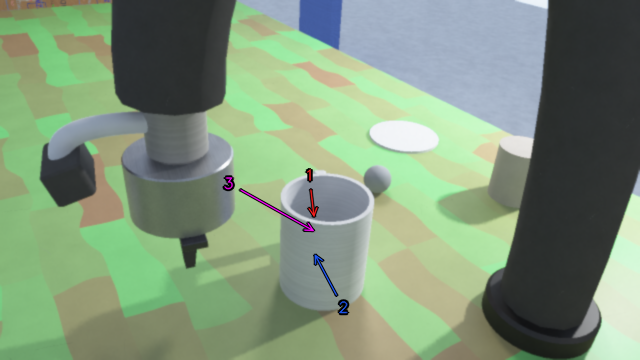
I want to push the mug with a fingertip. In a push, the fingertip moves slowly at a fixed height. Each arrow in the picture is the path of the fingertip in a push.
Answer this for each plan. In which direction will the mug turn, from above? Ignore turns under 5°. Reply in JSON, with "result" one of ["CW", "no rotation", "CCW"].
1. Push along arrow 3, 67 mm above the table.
{"result": "CCW"}
